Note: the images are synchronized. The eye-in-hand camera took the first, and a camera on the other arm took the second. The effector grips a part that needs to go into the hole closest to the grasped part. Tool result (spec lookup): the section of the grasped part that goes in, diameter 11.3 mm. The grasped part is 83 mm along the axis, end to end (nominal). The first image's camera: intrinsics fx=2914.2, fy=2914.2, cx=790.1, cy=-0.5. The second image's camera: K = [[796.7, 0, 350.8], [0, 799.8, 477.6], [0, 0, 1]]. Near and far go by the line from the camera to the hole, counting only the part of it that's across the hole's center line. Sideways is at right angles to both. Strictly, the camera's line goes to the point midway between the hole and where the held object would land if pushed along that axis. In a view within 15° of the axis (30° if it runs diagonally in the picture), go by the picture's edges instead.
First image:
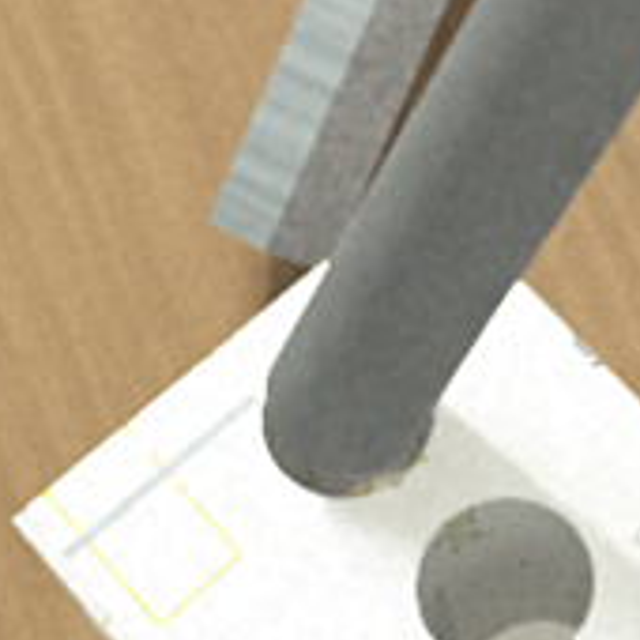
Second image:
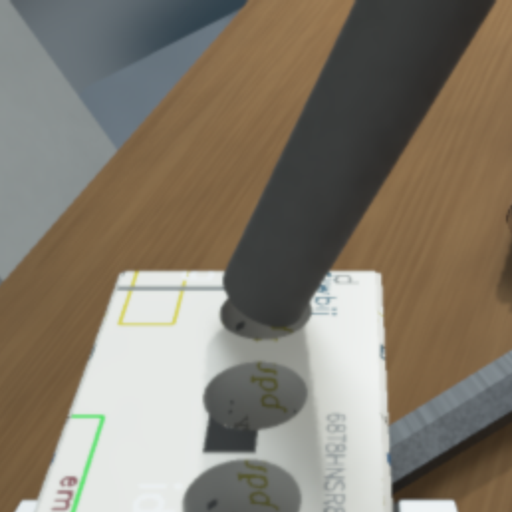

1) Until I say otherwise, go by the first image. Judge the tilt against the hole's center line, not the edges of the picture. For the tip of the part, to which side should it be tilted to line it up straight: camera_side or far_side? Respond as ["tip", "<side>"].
["tip", "far_side"]
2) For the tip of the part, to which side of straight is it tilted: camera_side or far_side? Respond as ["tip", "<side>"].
["tip", "camera_side"]
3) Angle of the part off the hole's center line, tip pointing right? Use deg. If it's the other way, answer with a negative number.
-28
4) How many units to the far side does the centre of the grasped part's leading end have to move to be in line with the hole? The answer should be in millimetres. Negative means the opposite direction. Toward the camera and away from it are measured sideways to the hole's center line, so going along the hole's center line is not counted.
0.1
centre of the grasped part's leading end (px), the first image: (342, 401)
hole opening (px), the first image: (347, 414)
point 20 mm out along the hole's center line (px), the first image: (304, 309)
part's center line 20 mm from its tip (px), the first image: (439, 242)
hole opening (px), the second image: (265, 311)
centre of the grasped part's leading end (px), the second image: (264, 293)
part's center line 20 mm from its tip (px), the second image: (332, 169)
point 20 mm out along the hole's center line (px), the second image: (252, 162)
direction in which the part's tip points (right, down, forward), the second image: [-0.46, 0.52, 0.73]
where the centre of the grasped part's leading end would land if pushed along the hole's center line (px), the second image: (265, 311)
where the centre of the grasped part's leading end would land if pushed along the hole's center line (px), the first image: (347, 414)
